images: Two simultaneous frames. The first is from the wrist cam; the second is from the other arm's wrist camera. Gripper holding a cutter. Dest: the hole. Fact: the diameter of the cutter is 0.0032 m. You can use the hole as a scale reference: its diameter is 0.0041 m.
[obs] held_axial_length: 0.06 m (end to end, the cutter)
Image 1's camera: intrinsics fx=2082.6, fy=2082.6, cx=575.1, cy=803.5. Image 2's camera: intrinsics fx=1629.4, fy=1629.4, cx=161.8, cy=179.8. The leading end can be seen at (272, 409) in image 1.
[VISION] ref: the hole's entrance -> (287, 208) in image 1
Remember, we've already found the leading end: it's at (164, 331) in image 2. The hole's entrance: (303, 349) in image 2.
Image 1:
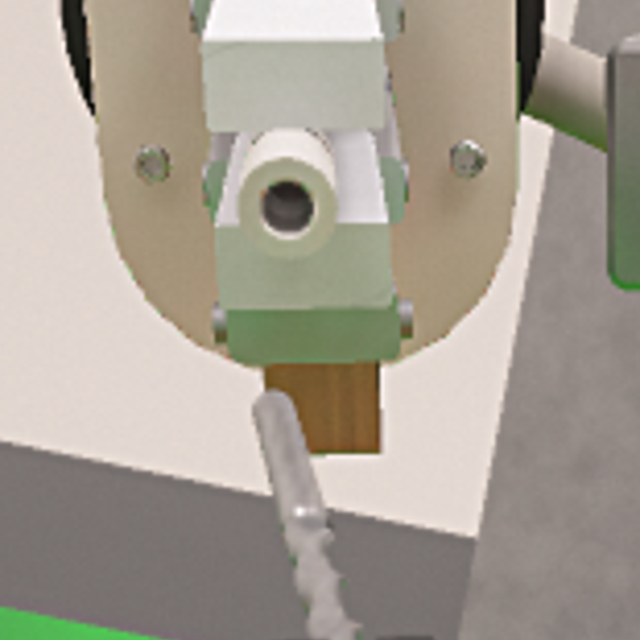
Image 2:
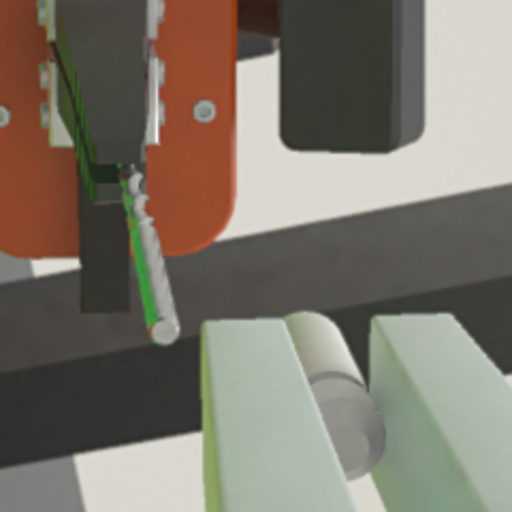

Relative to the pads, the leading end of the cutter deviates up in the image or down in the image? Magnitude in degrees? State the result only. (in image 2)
6 degrees down
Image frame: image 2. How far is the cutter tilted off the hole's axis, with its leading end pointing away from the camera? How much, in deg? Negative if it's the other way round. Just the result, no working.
6
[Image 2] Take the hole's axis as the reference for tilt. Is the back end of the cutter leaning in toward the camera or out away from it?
toward
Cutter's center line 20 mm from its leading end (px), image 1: (297, 495)
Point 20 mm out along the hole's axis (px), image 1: (284, 260)
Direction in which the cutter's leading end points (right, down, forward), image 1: [-0.21, -0.46, 0.86]
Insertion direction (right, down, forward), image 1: [-0.11, -0.44, 0.89]
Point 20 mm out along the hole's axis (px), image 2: (277, 287)
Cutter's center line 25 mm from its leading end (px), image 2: (145, 242)
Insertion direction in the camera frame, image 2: [0.06, 0.24, -0.97]
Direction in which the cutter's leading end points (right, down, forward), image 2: [0.09, 0.34, -0.94]
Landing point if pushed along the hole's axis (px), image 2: (171, 370)
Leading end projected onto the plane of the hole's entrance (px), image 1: (275, 372)
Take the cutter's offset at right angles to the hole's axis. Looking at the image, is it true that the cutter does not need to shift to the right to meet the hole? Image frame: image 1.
No
